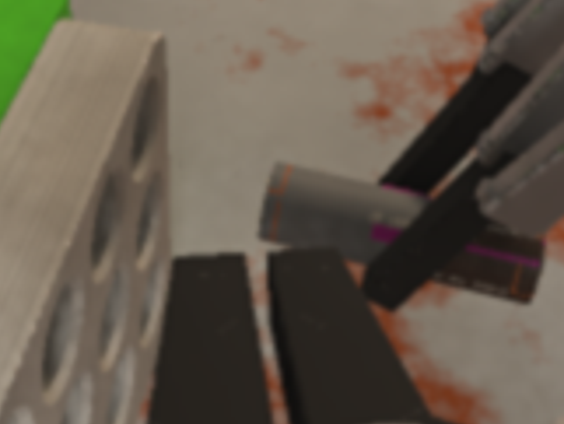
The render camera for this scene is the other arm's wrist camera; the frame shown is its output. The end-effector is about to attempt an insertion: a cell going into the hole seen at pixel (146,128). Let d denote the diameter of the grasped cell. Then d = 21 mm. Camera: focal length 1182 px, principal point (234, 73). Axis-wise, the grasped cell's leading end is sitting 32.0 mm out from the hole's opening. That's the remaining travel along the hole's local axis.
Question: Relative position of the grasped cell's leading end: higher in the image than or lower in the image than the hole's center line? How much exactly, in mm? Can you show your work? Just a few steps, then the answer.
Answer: Tip at (267, 200), hole at (146, 128)
Gap along the axis ≈ 32.0 mm
Pushed straight in, it lands at (148, 181)
Its miss has a component of 51.6 px toward the bottom of the picture
Scale that way ≈ 3.88 px/mm
Offset = 51.6 / 3.88 = 13.3 mm
=> 13.3 mm lower
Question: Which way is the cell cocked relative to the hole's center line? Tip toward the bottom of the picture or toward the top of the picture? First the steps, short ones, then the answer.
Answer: Tip at (267, 200)
50 mm back along its center line: (458, 245)
If it were straight, that would be at (461, 231)
The difference has a component of 14.2 px toward the bottom of the picture
At about 3.96 px/mm, that's 14.2 / 3.96 = 3.6 mm
Its rear end leans asin(3.6 / 50) = 4° that way, so its tip points toward the top of the picture
=> up
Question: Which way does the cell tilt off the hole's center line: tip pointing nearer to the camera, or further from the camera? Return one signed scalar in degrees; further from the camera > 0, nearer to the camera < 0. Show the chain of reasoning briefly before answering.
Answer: If it were straight, the cell would be seen about 84° from end-on
It's seen about 84° from end-on
Its rear end leans 84 - 84 = 0°
=> 0
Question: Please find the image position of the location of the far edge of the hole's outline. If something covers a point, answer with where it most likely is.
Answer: (155, 131)
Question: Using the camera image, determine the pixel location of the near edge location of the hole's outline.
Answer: (136, 125)
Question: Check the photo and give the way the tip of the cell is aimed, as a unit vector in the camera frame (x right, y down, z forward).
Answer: [-0.97, -0.21, 0.15]
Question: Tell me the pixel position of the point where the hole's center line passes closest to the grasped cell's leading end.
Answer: (270, 147)
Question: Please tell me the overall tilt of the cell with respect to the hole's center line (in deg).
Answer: 4
